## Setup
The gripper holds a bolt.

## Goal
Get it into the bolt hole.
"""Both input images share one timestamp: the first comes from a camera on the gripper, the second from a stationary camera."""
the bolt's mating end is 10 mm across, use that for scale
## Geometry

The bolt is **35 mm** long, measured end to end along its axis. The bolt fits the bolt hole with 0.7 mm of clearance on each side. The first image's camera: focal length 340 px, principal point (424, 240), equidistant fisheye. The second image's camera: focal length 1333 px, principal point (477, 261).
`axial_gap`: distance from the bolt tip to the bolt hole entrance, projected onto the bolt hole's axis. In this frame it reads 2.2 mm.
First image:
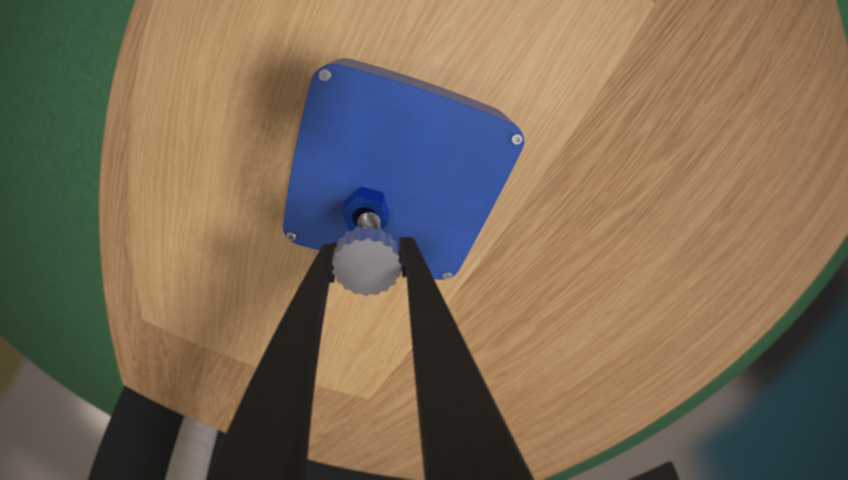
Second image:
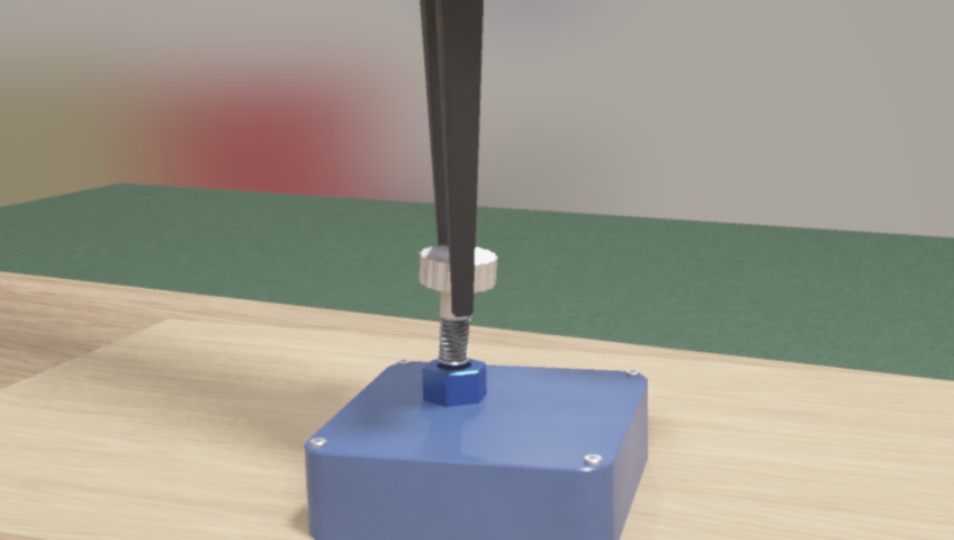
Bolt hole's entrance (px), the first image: (364, 218)
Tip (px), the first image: (369, 222)
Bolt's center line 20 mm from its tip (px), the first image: (367, 246)
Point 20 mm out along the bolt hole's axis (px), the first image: (360, 245)
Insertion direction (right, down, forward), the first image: [-0.05, -0.58, 0.82]
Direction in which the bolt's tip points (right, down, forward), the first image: [-0.11, -0.51, 0.85]
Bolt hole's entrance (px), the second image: (454, 365)
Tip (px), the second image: (452, 360)
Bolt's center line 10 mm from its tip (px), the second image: (454, 330)
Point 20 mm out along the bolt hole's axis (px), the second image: (452, 304)
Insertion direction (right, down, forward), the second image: [0.03, 0.98, 0.21]
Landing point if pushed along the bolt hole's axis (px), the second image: (452, 366)
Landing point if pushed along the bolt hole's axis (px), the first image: (369, 219)
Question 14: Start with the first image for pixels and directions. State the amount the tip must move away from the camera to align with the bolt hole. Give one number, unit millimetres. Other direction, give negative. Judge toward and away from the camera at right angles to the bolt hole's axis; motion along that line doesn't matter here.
-0.1
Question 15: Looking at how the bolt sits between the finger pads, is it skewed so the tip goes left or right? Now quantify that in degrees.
1 degree left
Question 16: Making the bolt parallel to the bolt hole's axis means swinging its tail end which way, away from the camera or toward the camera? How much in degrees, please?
5 degrees away
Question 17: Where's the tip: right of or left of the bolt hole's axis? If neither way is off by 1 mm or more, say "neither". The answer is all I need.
Right
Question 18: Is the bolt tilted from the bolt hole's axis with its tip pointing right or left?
Left
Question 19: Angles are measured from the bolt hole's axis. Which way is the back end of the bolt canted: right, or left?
It's canted right.
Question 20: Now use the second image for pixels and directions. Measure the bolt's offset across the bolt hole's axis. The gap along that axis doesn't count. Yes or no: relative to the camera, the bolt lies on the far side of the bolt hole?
No
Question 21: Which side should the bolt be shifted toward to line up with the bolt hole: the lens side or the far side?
the far side
